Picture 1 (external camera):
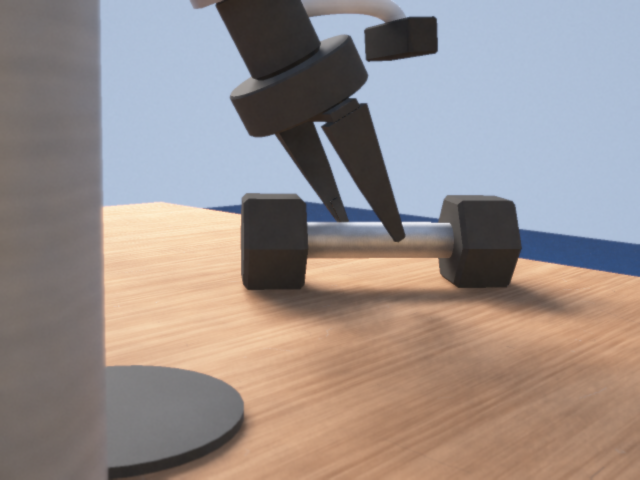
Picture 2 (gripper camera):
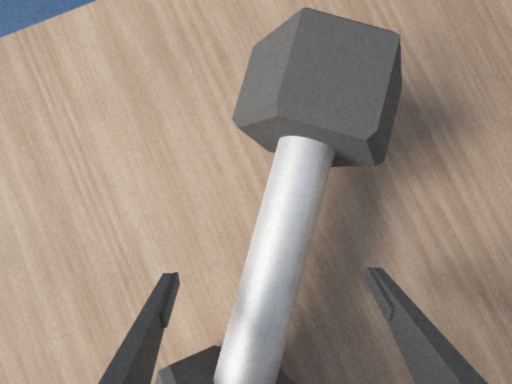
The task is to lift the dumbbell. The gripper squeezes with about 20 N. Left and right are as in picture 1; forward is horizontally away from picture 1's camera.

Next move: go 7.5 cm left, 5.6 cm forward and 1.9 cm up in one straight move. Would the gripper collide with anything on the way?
Yes
